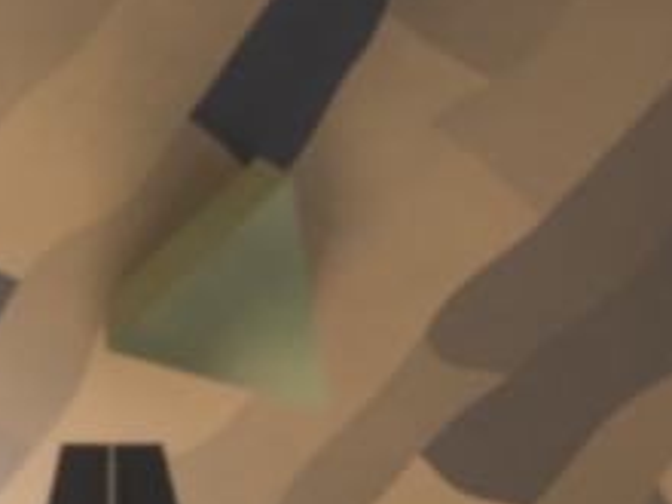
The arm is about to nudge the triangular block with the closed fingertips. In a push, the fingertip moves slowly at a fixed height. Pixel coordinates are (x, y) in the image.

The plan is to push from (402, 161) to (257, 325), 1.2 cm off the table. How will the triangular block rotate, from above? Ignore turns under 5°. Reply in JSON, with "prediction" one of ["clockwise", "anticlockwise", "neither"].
{"prediction": "clockwise"}
